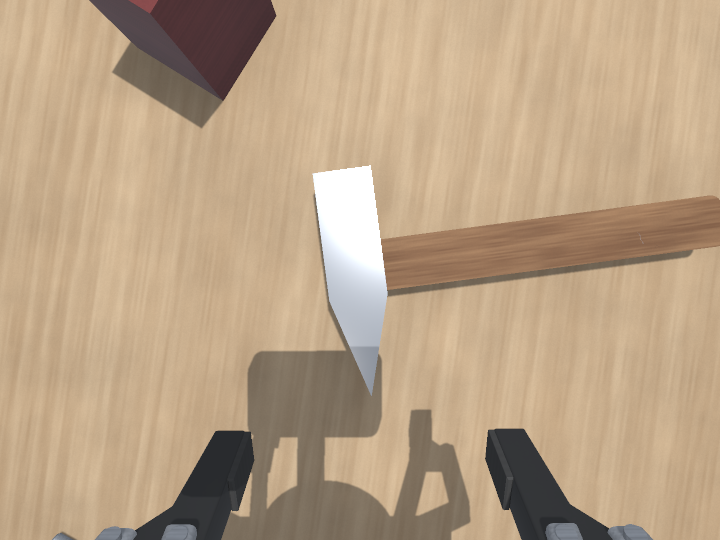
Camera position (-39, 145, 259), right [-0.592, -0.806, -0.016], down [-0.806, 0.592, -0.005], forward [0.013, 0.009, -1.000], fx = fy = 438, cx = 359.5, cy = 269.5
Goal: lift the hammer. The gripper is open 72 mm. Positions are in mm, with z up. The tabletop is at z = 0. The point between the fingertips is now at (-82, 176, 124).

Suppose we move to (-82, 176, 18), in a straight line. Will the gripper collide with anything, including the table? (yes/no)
no

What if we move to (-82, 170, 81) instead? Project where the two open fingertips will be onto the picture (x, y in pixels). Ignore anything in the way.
(291, 395) and (469, 394)

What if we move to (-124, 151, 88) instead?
(391, 457) and (577, 456)

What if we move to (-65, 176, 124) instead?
(221, 401) and (453, 399)

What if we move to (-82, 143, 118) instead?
(338, 379) and (563, 377)

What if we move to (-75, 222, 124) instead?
(120, 514) and (352, 513)

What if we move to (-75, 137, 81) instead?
(346, 333) and (524, 331)
